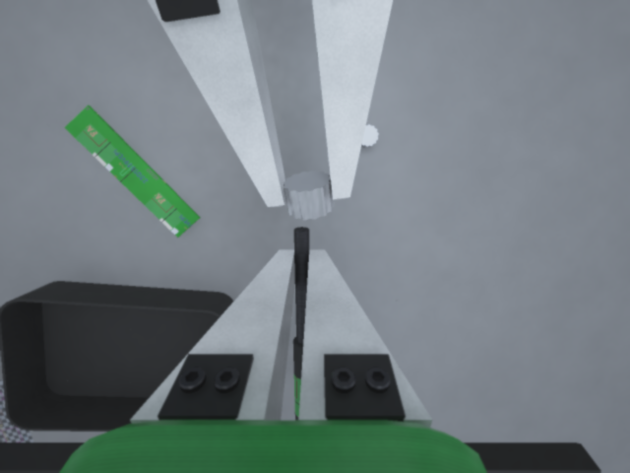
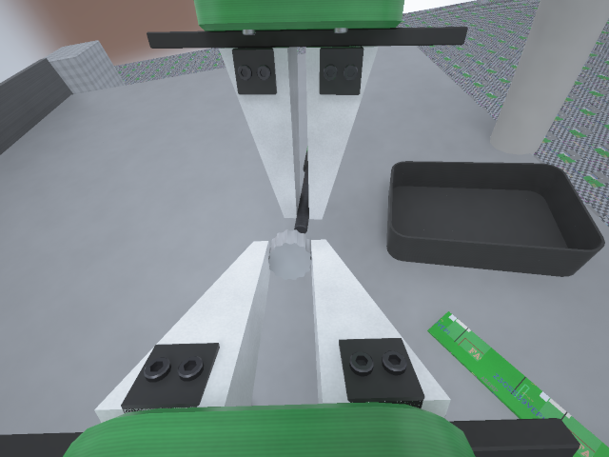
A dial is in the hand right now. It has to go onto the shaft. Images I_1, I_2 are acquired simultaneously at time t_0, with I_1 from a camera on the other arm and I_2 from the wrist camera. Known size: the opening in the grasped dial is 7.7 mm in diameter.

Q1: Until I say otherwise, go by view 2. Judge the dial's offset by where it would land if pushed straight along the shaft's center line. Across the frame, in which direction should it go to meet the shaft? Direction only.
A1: right

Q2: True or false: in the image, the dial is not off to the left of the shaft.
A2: False

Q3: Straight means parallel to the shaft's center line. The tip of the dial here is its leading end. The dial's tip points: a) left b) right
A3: a

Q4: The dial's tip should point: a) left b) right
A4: b

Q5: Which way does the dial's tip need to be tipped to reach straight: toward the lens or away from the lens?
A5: Toward the lens, by 19°.

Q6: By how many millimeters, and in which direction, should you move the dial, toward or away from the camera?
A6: 5 mm toward the camera
